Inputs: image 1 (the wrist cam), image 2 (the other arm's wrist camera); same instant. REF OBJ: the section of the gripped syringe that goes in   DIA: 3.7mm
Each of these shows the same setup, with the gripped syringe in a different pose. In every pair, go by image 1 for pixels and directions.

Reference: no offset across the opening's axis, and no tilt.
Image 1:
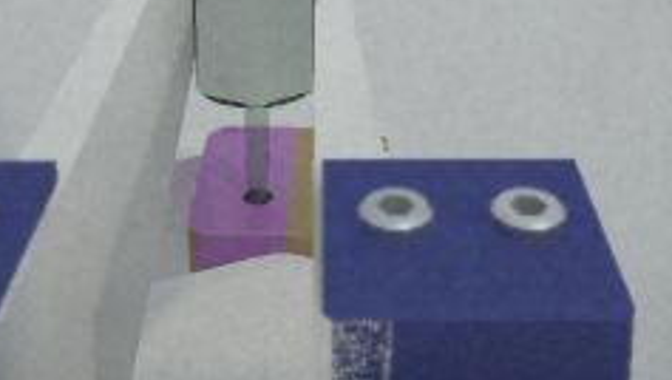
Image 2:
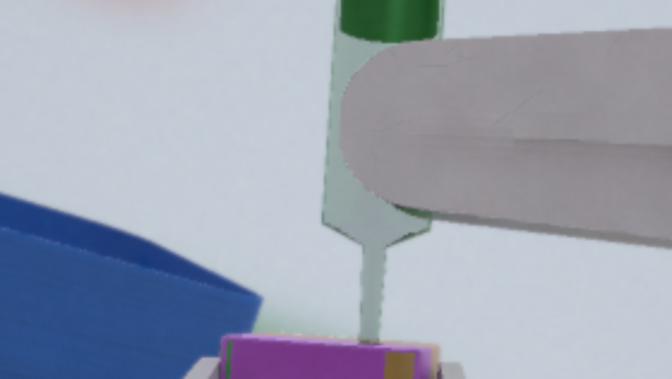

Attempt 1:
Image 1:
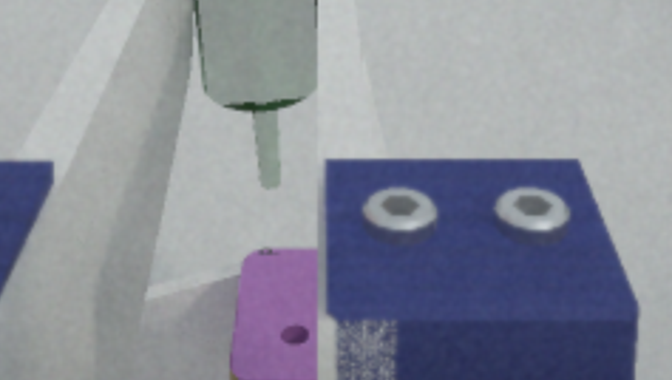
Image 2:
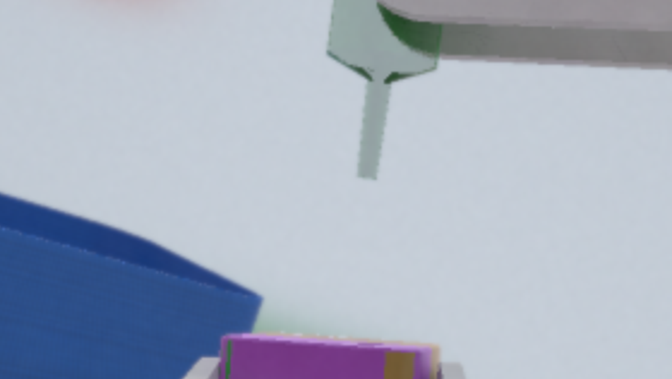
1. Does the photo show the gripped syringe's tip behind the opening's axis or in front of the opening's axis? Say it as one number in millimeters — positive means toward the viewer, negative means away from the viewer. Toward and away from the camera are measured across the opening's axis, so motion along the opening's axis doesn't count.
-2
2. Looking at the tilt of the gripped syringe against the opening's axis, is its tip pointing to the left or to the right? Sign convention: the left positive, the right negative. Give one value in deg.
-2.0
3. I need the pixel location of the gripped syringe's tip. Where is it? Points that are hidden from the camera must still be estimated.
(270, 182)

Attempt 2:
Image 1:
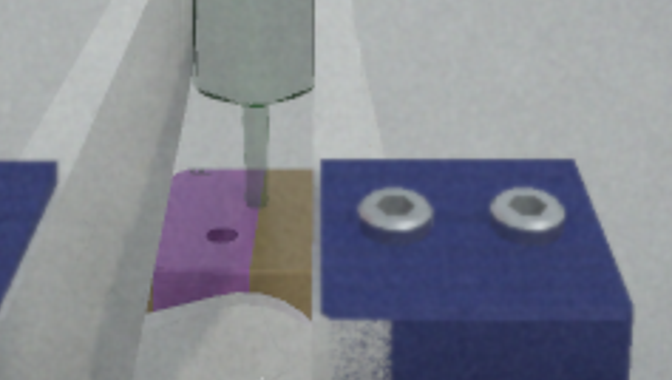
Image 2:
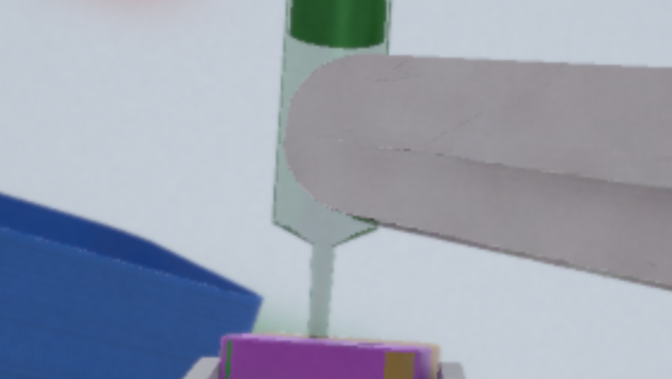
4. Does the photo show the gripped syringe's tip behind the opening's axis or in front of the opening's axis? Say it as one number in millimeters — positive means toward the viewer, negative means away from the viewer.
-9
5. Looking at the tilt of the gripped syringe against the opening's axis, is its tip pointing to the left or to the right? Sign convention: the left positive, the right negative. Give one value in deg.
0.0
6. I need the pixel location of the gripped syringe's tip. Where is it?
(256, 204)
